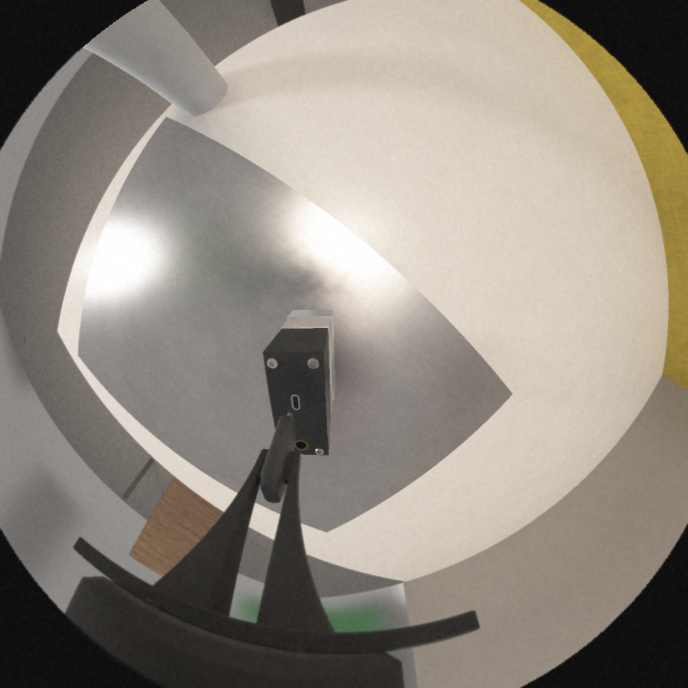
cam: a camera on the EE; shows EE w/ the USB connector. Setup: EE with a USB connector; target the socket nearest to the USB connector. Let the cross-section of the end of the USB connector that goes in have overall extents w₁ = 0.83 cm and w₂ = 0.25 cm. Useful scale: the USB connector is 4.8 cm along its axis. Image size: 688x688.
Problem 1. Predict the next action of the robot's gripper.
It's lined up and straight, so slide it straight in.

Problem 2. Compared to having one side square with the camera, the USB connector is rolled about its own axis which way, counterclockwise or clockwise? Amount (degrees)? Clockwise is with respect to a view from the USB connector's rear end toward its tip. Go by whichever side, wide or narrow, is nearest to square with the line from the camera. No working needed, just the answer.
counterclockwise, 19°

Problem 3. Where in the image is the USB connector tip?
[290, 418]

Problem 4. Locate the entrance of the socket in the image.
[295, 402]

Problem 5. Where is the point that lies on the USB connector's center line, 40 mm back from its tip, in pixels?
[274, 478]

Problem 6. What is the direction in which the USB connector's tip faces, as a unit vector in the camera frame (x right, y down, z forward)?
[-0.01, -0.32, 0.95]

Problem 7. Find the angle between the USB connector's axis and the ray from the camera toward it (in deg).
39°

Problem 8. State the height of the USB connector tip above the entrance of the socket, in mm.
15.2 mm

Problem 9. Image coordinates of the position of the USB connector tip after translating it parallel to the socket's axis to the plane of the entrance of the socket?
[295, 402]

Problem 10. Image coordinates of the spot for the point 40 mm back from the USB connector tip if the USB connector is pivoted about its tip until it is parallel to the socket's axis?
[273, 478]
